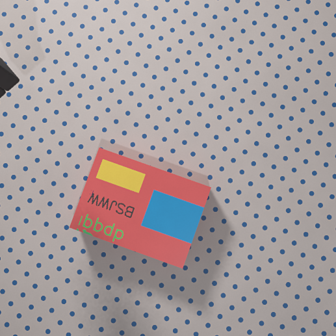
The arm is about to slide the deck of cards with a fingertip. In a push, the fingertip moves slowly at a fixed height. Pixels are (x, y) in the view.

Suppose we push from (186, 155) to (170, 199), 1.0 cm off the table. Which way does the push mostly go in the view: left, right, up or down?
down

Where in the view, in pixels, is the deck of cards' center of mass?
(142, 207)

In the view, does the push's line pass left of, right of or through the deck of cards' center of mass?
Right of it

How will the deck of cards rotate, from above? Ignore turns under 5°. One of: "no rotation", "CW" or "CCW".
CW
